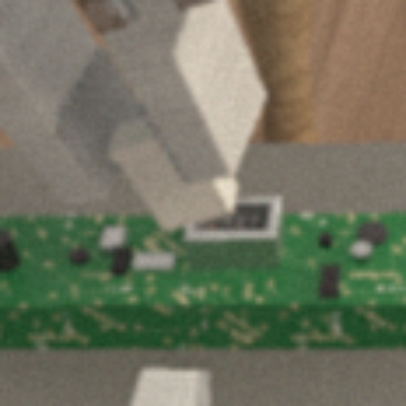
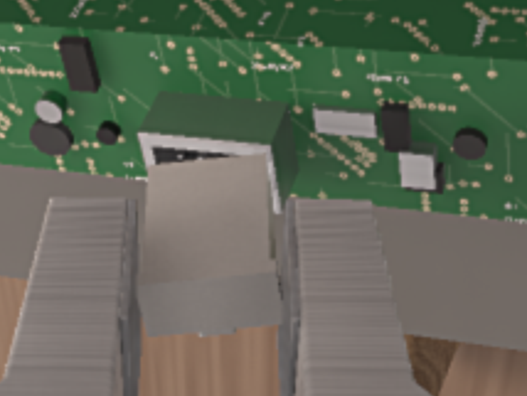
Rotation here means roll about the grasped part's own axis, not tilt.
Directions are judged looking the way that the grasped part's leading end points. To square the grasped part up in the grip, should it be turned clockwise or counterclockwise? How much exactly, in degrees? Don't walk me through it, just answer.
Clockwise, 9°

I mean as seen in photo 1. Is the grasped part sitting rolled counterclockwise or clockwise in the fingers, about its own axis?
Counterclockwise

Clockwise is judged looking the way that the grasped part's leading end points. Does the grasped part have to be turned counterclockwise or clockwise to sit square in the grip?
Clockwise
